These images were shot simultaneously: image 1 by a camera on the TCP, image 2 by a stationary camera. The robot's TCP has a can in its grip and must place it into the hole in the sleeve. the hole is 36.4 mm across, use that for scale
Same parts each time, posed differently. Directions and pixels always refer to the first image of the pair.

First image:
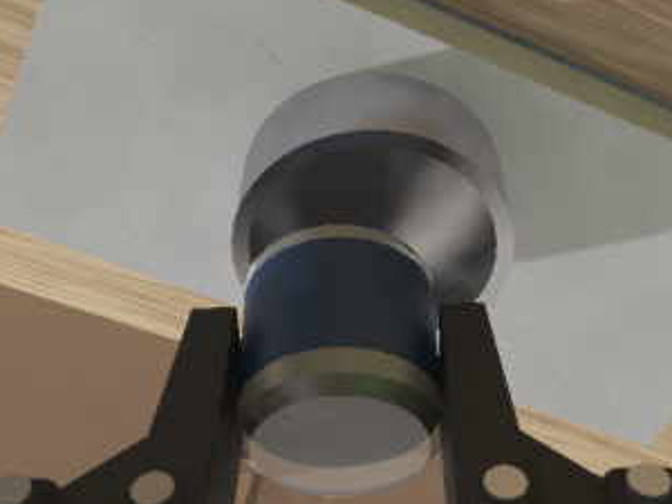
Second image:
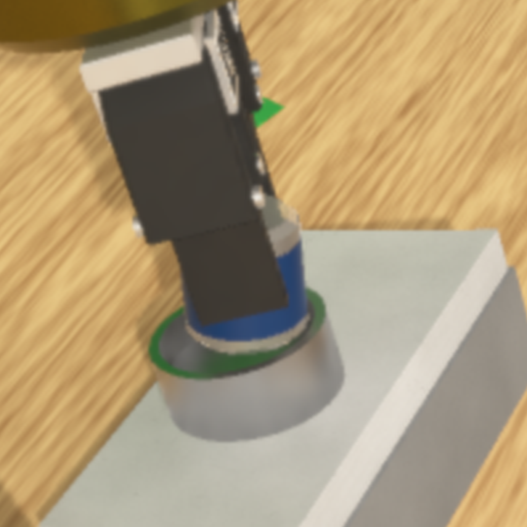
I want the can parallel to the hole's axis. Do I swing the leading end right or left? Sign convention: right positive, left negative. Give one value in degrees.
+2
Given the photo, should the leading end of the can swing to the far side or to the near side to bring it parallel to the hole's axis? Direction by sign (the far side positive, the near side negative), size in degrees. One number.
+10
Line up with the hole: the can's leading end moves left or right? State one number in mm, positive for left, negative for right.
-5
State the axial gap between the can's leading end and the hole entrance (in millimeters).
2

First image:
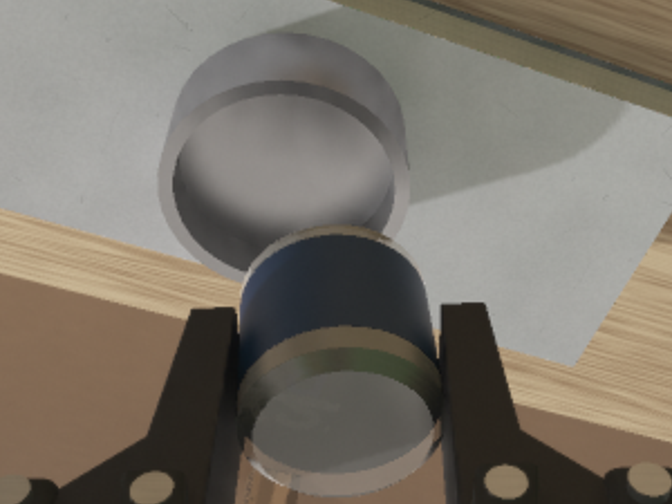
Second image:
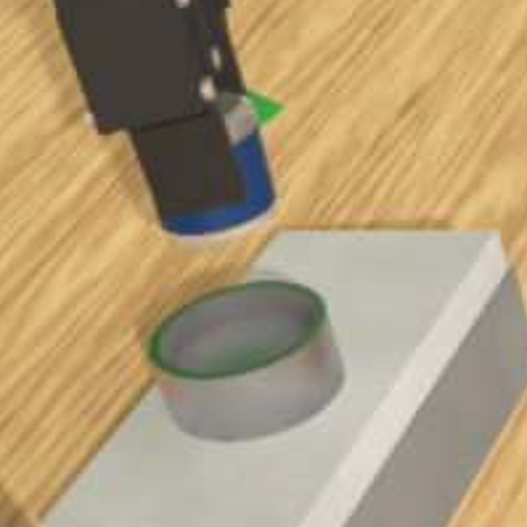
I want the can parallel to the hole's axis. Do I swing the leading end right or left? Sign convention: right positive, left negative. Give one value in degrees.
+3
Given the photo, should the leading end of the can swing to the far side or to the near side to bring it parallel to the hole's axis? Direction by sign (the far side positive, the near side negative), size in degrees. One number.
+1
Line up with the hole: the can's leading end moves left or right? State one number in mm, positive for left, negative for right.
+8
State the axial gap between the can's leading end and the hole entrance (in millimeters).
23

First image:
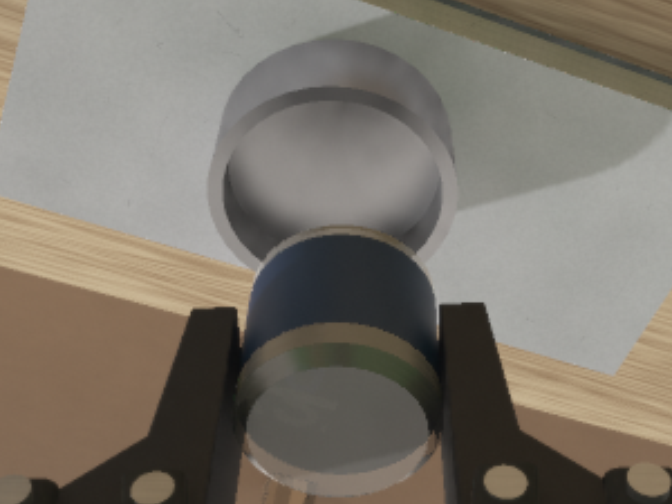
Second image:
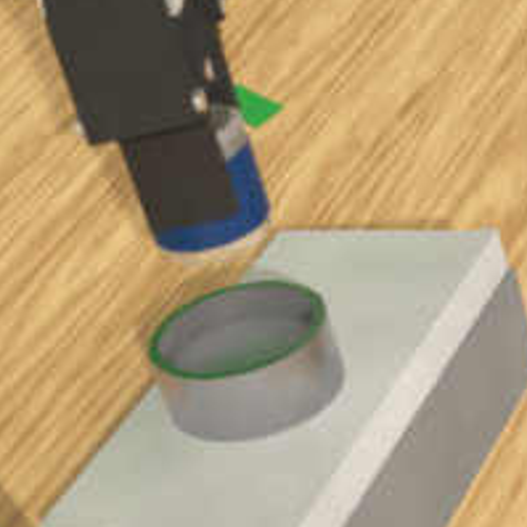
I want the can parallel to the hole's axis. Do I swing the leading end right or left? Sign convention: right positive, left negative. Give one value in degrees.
0
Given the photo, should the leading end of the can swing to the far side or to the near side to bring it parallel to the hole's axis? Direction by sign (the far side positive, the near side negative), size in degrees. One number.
0
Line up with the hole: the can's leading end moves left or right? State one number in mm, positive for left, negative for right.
+2
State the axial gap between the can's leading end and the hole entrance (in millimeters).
23

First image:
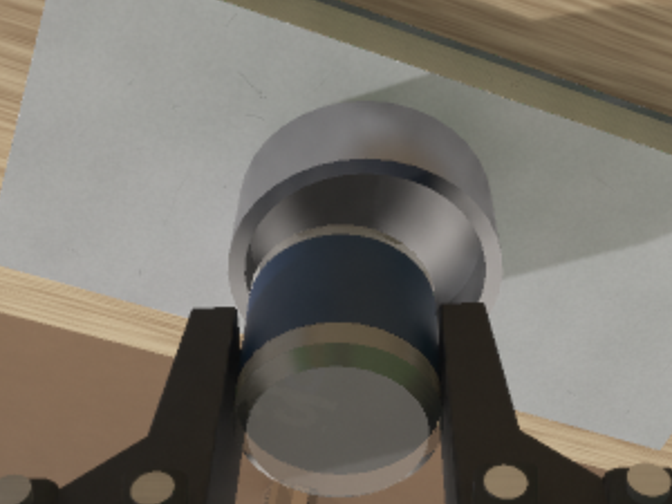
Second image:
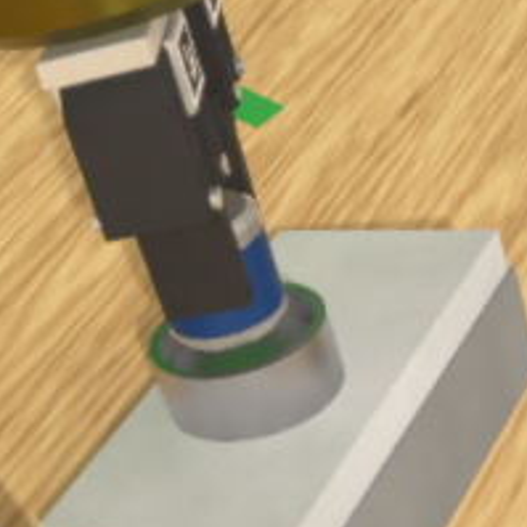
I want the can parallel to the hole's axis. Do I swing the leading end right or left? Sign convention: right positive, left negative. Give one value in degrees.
0
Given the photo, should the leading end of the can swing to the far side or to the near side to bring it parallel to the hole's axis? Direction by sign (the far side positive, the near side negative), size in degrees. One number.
0
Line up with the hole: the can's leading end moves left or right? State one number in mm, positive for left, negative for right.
-3
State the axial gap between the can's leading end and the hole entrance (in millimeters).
4
